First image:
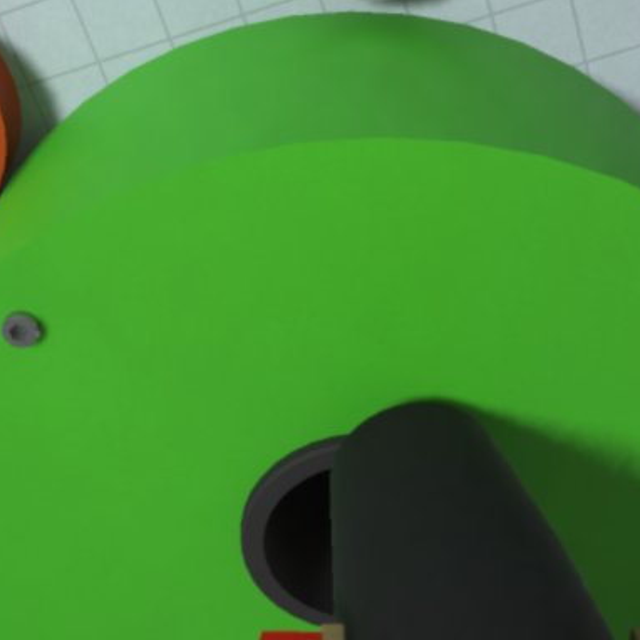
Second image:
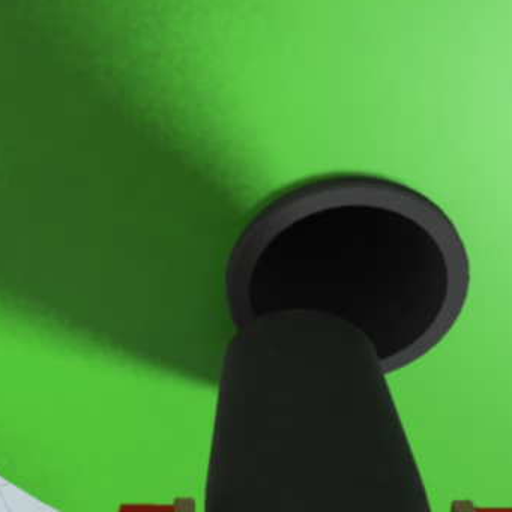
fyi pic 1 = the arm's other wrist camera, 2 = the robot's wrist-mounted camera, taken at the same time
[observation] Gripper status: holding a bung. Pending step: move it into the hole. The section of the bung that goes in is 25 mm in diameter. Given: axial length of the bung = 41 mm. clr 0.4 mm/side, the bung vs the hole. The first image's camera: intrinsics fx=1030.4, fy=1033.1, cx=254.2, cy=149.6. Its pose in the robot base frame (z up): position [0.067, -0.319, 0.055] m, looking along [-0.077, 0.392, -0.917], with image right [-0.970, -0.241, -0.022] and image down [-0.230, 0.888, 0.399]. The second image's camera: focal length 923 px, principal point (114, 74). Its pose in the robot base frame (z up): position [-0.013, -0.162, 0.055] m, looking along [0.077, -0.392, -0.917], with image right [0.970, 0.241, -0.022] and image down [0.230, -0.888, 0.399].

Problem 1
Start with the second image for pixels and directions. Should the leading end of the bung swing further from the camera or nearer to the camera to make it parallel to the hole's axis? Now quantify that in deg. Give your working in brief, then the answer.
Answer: If it were straight, the bung would be seen about 42° from end-on
It's seen about 45° from end-on
Its back end leans 45 - 42 = 3° further from the camera, so its leading end points nearer to the camera
Answer: further, 3 deg
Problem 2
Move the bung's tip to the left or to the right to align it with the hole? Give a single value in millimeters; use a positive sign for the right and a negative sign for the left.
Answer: 8.9
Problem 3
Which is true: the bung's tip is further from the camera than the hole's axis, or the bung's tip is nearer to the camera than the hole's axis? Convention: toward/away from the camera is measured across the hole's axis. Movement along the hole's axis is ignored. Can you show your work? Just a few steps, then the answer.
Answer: The second image: leading end at (299, 368), hole at (347, 289)
The first image: leading end at (415, 475), hole at (364, 544)
Let g be the gap along the axis, d the offset away from the second image's camera, and s the offset to the right in the second image
s ≈ -8.9 mm
In the second image it looks 8.0 mm out along the axis: 0.62 g + 0.78 d + 0.04 s = 8.0
In the first image it looks -7.2 mm out along the axis: 0.7 g - 0.7 d + 0.13 s = -7.2
Solving: g = 1.2 mm, d = 9.8 mm
Answer: further
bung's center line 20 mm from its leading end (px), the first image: (454, 599)
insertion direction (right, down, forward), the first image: [0.02, -0.40, 0.92]
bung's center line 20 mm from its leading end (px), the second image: (313, 496)
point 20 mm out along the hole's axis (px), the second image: (385, 400)
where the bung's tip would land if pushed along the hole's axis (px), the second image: (298, 362)
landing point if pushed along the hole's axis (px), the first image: (414, 468)
